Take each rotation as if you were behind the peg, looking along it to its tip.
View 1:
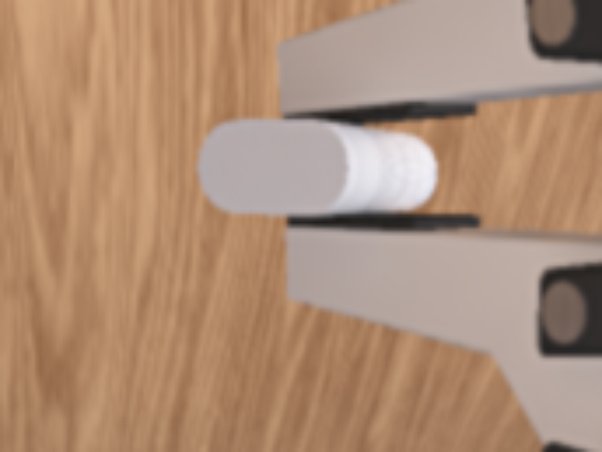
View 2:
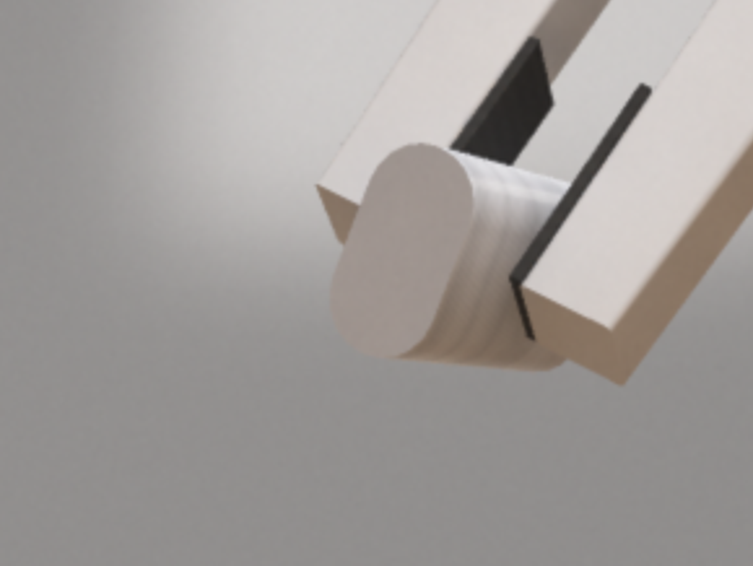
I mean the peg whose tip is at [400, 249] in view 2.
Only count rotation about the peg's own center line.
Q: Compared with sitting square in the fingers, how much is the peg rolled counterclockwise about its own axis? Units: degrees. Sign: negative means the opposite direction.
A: -2
